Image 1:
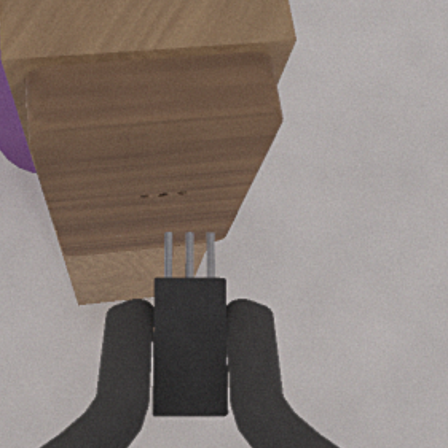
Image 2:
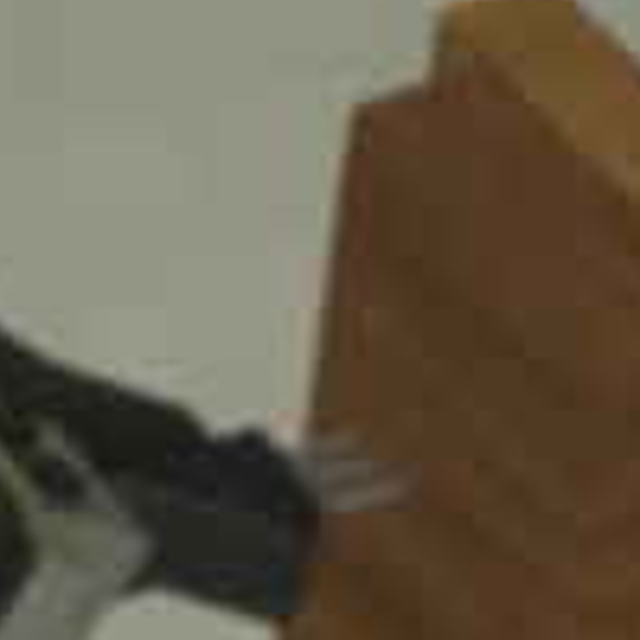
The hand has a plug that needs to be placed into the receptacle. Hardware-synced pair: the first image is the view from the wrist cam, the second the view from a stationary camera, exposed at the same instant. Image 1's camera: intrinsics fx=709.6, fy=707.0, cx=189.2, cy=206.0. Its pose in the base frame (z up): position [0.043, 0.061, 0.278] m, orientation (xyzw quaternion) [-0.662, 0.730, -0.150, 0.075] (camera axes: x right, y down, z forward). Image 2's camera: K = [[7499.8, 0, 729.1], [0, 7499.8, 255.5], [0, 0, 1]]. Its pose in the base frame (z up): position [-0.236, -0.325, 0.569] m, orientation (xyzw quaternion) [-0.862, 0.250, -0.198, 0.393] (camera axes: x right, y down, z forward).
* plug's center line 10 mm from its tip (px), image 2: [270, 490]
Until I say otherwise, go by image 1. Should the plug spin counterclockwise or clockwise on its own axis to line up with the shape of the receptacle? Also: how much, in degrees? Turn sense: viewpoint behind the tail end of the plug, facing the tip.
3° clockwise
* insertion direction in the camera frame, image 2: [0.79, -0.29, 0.55]
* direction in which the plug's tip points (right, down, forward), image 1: [0.00, -0.95, 0.31]
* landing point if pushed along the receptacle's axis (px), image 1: [180, 168]
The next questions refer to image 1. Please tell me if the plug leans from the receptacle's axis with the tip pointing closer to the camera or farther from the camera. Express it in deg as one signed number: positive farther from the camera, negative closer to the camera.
0
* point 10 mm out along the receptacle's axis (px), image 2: [358, 557]
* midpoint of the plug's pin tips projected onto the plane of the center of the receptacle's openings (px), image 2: [486, 421]
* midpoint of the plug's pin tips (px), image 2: [375, 462]
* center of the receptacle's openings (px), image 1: [163, 195]
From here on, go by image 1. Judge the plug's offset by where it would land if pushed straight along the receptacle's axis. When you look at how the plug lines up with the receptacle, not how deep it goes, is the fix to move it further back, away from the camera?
Yes
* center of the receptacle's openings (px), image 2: [452, 521]
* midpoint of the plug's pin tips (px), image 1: [189, 233]
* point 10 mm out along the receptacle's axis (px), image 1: [169, 245]
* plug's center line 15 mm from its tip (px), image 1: [189, 323]
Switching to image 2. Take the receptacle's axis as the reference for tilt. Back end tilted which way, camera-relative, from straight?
Away from the camera.
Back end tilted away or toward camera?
away
